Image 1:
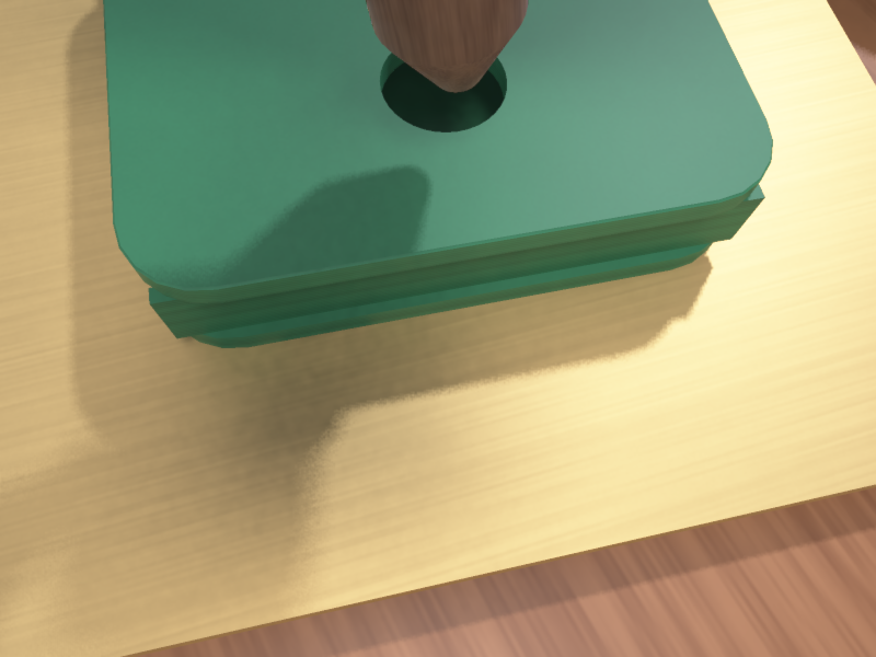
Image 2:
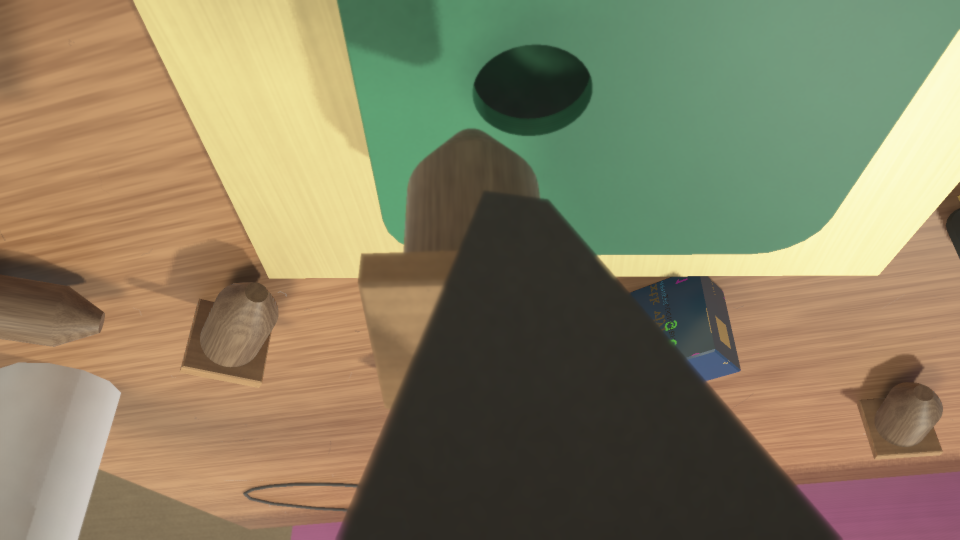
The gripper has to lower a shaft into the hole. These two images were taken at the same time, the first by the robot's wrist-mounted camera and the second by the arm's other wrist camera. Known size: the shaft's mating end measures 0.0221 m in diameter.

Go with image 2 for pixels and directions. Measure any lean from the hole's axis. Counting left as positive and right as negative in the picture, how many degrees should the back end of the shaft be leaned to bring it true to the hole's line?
2°
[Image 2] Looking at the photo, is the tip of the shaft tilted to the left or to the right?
To the left.
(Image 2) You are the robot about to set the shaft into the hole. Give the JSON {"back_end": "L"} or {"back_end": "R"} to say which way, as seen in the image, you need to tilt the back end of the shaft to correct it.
{"back_end": "L"}
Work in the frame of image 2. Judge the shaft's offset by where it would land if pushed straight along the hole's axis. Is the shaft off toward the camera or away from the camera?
toward the camera
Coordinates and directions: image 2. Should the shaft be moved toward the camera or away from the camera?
away from the camera
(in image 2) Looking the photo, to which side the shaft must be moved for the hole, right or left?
Right
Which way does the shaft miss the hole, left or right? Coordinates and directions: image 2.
left
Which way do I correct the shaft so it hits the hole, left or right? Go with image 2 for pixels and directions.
right
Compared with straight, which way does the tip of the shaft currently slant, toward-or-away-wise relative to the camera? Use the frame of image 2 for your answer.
Away from the camera
